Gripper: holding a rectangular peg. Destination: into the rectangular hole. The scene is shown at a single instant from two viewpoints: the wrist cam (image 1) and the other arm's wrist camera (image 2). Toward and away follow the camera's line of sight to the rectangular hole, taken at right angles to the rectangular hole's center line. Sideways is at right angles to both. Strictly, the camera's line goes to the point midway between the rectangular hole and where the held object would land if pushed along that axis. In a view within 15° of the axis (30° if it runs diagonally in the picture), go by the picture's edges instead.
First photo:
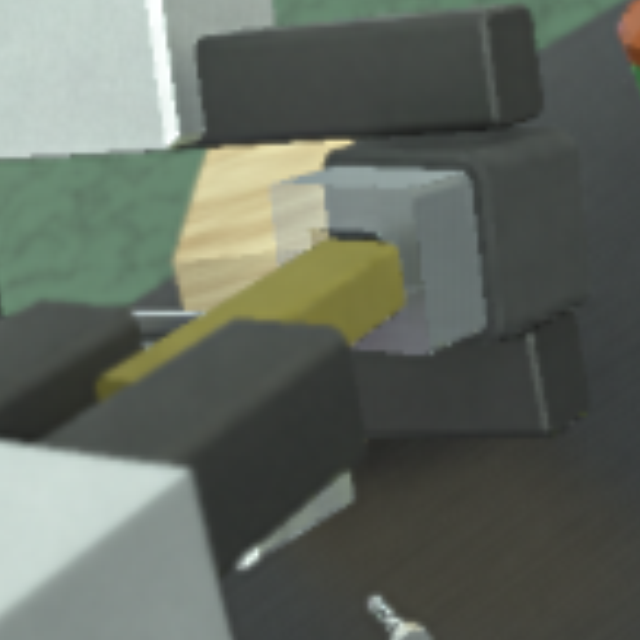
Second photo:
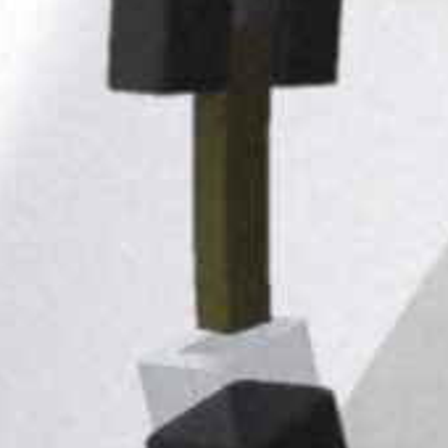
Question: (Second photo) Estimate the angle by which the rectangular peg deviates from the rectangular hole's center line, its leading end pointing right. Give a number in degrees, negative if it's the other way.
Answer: -10

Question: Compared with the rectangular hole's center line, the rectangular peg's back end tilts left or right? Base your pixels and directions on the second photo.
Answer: Right

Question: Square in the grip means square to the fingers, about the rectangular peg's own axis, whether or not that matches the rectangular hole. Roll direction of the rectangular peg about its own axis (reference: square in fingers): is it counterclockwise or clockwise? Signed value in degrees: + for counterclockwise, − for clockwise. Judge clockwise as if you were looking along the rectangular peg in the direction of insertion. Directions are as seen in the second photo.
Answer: 0

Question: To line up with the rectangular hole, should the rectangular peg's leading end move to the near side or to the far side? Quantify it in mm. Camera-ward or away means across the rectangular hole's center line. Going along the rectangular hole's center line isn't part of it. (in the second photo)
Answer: Near side, 1.5 mm

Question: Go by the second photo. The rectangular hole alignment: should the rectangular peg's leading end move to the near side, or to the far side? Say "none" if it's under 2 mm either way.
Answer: none

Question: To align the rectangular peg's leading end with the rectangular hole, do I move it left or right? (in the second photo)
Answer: Left

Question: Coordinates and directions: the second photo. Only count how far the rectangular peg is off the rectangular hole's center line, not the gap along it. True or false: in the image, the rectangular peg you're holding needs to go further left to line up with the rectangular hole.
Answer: True

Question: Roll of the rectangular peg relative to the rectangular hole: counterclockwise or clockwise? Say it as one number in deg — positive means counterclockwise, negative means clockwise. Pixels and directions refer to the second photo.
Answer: -2

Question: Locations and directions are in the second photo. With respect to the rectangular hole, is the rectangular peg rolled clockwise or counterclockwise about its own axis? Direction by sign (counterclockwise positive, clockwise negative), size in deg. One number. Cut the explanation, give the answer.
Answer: -2

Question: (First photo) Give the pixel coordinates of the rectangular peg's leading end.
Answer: (362,274)

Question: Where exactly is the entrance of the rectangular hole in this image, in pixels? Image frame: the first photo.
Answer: (346,267)

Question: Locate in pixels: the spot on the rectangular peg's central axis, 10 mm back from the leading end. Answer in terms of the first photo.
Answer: (300,315)

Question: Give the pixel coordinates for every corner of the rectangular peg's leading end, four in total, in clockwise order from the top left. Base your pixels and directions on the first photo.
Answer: (318,238), (397,243), (407,309), (328,304)

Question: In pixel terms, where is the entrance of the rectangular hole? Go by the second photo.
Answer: (221,339)

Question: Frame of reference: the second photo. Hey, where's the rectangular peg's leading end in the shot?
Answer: (234,324)

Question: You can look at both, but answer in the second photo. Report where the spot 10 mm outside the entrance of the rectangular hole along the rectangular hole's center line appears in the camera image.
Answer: (202,247)

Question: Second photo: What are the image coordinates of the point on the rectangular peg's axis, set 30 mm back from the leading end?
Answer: (235,38)

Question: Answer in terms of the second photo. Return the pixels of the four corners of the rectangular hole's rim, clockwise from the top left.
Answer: (179,351), (225,325), (262,328), (216,354)

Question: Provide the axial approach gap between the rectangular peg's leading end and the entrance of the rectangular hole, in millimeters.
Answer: 0.9 mm

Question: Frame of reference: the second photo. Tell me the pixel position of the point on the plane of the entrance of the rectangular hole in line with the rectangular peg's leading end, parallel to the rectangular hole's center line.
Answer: (236,332)

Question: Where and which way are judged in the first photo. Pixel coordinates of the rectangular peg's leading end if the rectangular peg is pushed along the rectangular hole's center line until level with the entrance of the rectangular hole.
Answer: (368,271)

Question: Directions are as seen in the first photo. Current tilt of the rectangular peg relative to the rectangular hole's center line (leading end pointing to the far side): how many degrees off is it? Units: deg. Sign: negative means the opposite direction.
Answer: 5
